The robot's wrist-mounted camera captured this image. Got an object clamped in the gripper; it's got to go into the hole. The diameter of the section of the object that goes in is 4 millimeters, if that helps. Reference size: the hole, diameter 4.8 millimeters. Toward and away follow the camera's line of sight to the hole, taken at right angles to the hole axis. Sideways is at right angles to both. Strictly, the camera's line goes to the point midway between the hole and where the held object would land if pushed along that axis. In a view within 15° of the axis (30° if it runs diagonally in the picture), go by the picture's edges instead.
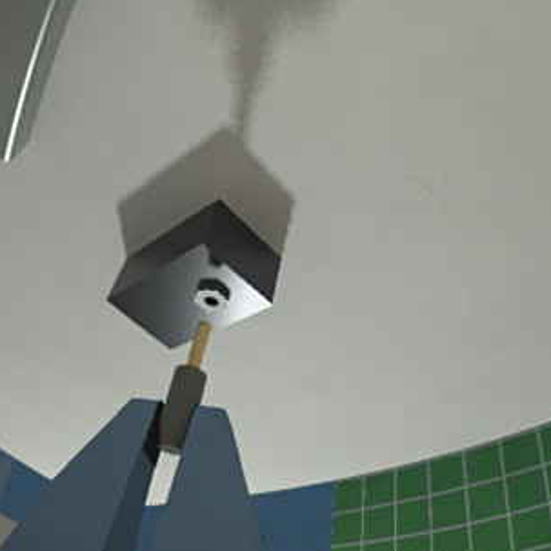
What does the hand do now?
It's lined up and straight, so guide it straight in.
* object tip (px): (205, 323)
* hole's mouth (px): (211, 301)
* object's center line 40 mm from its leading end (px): (172, 444)
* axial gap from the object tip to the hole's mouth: 8.6 mm
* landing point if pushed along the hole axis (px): (212, 301)
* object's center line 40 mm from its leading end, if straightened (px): (172, 444)
